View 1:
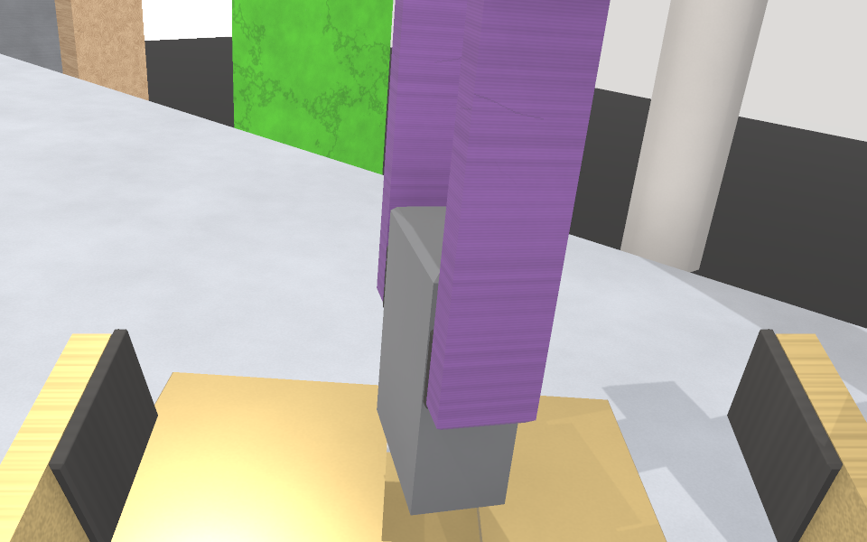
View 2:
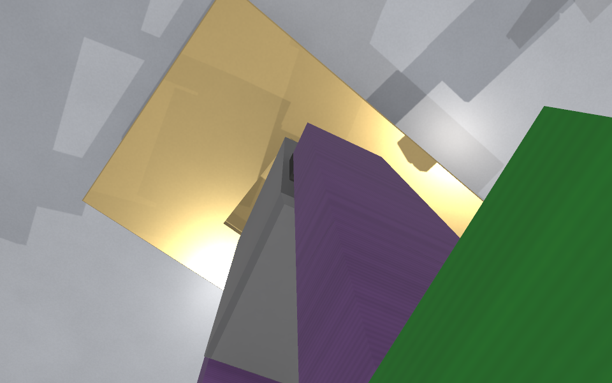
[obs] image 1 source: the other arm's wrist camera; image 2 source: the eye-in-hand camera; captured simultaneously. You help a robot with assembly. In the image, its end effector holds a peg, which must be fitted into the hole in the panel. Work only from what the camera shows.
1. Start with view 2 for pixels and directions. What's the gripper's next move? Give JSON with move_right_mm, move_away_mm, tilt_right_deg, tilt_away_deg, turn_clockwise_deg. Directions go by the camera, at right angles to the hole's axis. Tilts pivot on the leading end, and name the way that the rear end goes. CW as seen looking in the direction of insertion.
{"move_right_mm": -2.9, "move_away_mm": 3.7, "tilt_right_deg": 0, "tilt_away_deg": 0, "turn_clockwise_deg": 14}
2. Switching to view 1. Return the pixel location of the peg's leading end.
(435, 457)
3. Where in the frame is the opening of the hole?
(430, 483)
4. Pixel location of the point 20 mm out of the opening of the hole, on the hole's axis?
(438, 411)
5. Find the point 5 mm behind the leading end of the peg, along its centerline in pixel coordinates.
(437, 438)
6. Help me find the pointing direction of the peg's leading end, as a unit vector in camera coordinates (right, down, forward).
[-0.09, 0.91, 0.41]
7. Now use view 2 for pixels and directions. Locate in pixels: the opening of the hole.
(281, 200)
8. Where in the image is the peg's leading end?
(290, 202)
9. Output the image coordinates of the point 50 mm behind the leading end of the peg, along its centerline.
(290, 297)
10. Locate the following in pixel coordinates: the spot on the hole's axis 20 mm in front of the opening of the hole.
(280, 224)
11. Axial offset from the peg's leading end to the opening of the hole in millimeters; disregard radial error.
11 mm
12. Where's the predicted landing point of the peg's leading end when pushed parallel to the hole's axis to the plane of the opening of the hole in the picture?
(290, 190)
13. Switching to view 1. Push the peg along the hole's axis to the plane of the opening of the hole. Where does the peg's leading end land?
(430, 498)
